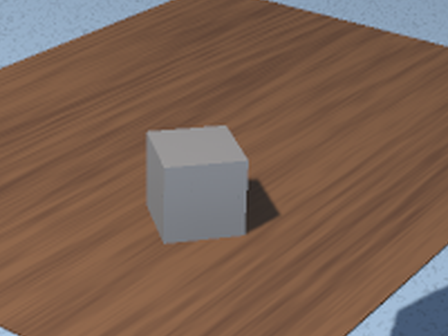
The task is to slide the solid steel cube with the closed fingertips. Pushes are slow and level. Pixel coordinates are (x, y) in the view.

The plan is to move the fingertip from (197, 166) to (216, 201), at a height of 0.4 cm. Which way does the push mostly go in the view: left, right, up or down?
down

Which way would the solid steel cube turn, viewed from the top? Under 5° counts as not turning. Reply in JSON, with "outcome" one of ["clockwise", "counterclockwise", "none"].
{"outcome": "clockwise"}
